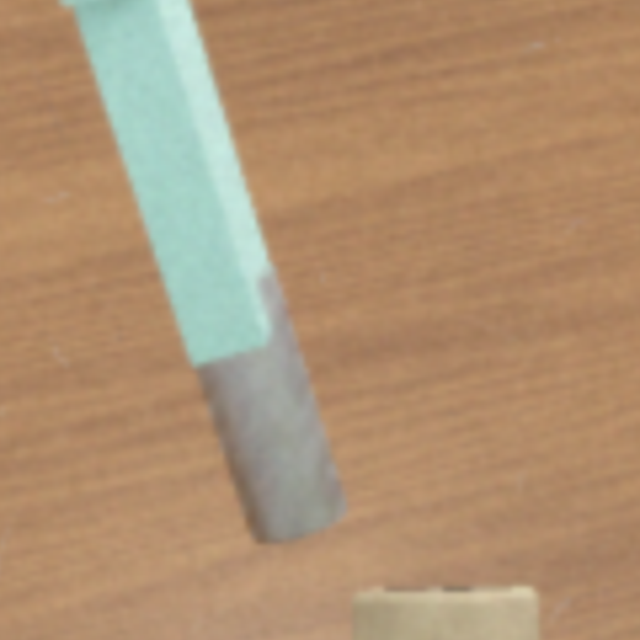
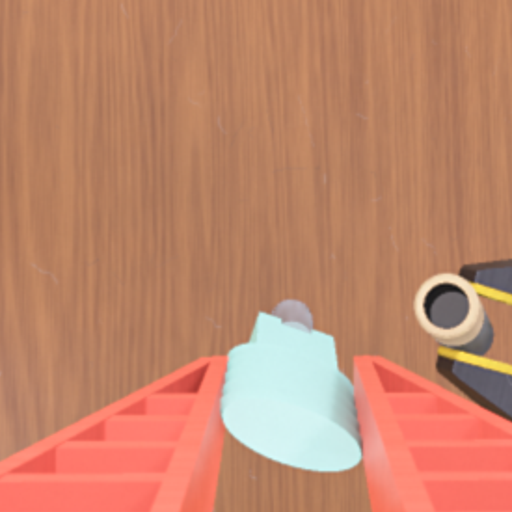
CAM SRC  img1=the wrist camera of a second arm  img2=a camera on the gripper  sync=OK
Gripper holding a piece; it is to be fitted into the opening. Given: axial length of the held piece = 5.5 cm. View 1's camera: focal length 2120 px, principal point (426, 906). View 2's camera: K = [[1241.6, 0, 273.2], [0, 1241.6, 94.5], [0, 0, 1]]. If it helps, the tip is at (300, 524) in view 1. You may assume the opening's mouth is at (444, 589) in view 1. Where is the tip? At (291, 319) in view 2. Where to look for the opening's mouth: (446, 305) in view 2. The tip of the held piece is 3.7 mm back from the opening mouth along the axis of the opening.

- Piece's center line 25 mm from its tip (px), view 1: (168, 115)
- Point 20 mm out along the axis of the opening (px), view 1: (434, 191)
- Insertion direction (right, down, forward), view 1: [0.03, 0.98, 0.17]
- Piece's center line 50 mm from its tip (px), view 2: (291, 419)
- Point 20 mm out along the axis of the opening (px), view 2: (433, 288)
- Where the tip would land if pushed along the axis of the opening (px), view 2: (296, 322)
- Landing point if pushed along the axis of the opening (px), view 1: (302, 584)
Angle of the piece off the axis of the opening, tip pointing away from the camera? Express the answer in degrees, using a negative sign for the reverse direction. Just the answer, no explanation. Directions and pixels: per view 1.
16
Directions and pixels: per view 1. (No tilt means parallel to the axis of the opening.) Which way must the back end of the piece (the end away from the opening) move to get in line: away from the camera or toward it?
Away from the camera
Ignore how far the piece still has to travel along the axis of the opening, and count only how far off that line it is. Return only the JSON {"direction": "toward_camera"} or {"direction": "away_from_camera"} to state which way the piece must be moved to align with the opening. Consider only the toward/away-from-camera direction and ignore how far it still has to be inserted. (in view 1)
{"direction": "toward_camera"}
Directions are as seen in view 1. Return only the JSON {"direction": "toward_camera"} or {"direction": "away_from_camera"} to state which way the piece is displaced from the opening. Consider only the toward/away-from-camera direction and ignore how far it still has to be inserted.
{"direction": "away_from_camera"}
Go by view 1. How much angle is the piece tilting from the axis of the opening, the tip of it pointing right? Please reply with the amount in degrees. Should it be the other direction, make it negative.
15
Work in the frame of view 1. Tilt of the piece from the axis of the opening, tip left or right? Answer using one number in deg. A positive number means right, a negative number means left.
15
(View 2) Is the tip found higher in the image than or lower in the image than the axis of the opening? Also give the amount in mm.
Lower, 2 mm
